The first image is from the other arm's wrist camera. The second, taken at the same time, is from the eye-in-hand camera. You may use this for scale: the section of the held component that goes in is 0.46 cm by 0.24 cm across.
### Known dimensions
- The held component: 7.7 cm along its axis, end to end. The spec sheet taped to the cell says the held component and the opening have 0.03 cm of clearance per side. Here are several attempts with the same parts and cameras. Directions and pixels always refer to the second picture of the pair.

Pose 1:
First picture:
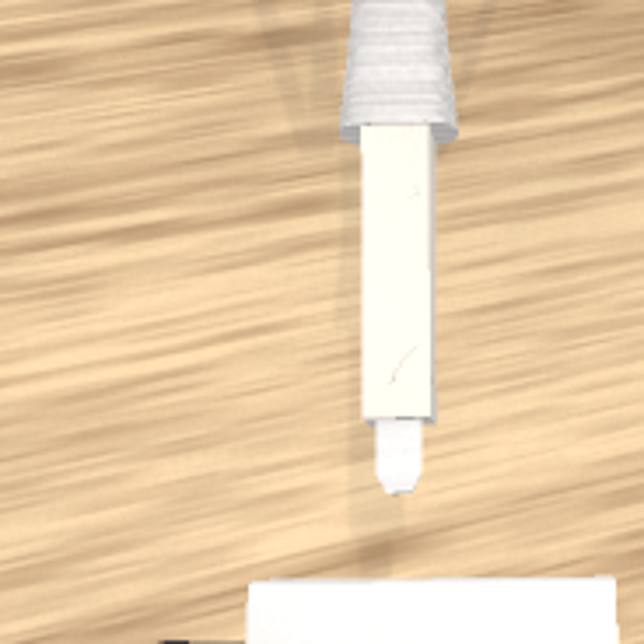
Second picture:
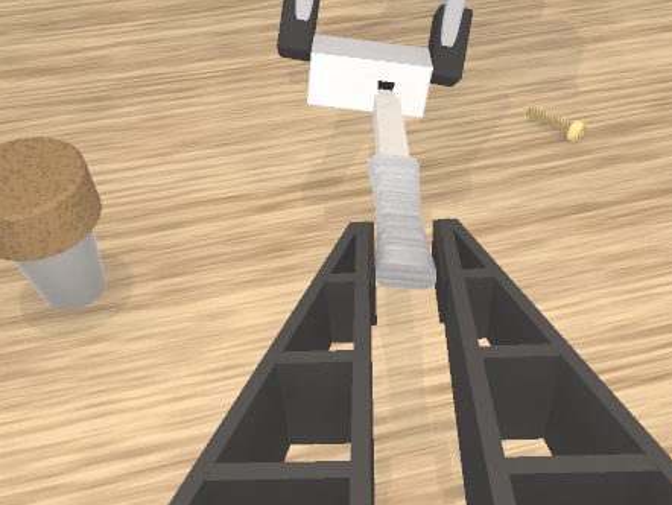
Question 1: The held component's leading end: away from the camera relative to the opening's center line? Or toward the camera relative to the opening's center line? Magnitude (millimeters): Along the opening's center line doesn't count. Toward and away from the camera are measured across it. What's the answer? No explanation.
2.1 mm toward
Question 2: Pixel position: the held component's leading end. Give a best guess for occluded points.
(384, 91)
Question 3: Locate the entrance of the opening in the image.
(385, 86)
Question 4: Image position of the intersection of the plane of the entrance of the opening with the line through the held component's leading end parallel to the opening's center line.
(383, 79)
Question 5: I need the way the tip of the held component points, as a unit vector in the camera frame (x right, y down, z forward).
[-0.02, -0.68, 0.74]

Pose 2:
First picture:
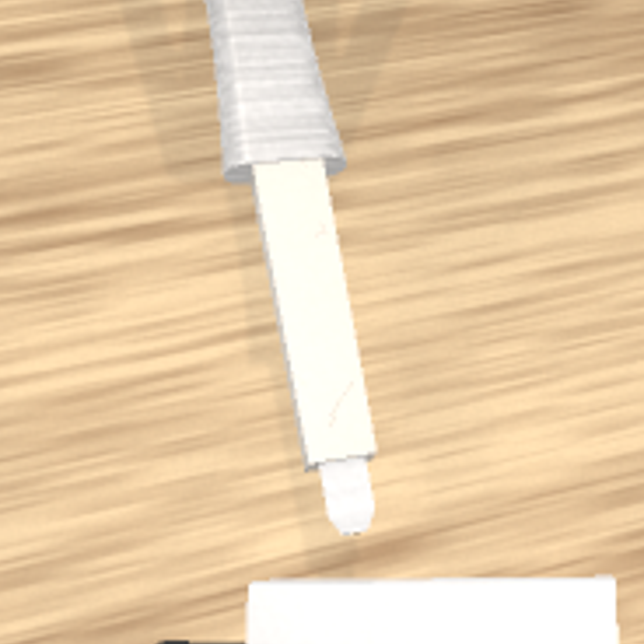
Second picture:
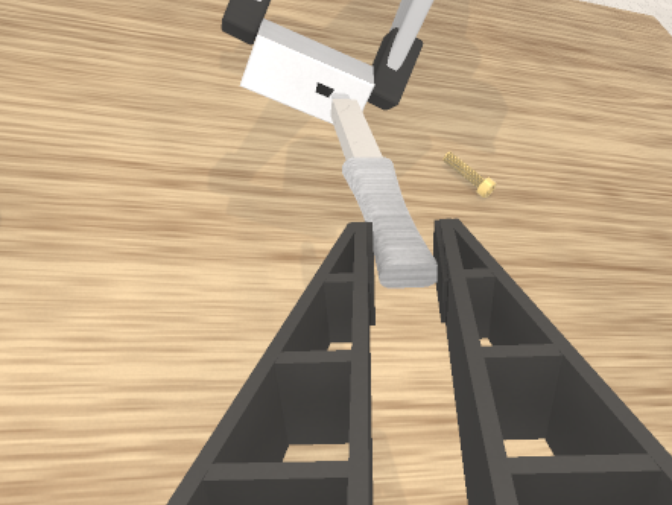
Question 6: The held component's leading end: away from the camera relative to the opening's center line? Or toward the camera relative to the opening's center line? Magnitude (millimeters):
0.6 mm toward
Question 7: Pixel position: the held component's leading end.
(338, 95)
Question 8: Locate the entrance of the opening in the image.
(324, 90)
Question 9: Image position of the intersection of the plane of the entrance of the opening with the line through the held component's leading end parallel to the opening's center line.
(338, 89)
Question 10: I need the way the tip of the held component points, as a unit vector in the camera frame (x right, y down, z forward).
[-0.19, -0.66, 0.73]

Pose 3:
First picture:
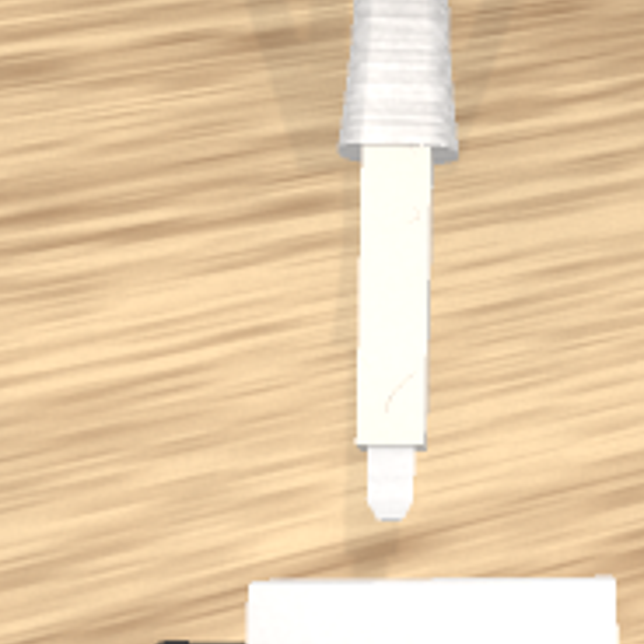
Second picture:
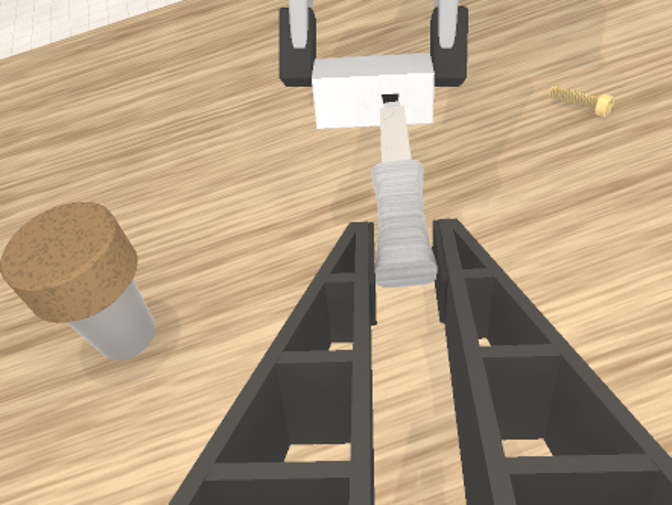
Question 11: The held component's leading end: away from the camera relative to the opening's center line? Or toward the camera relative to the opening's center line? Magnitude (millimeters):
1.0 mm toward
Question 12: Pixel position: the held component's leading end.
(391, 104)
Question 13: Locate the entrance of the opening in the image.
(390, 98)
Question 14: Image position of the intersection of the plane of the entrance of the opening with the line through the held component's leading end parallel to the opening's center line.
(391, 95)
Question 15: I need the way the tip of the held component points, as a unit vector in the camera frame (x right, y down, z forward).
[0.01, -0.63, 0.77]

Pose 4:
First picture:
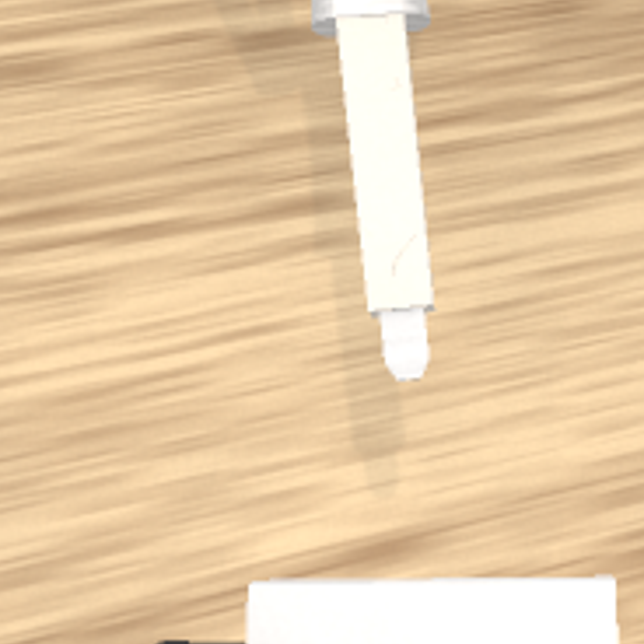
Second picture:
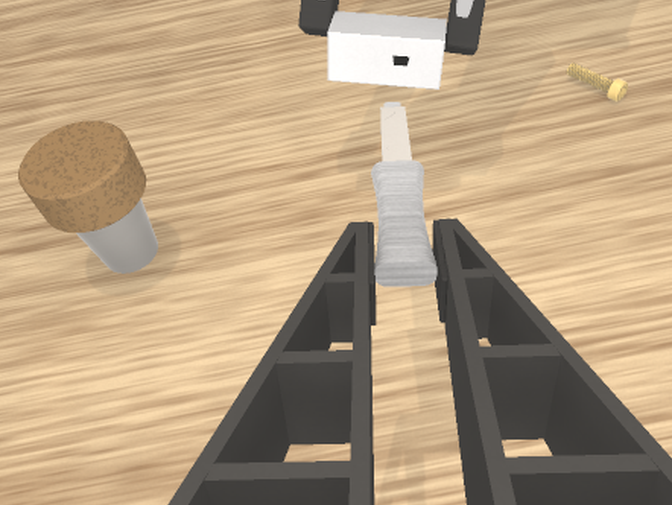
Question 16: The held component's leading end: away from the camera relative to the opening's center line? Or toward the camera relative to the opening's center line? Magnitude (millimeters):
2.9 mm away
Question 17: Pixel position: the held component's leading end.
(391, 104)
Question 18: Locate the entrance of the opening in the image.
(400, 60)
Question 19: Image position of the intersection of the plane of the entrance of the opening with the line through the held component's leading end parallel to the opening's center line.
(397, 69)
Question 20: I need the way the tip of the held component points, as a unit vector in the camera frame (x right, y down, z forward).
[0.01, -0.63, 0.77]
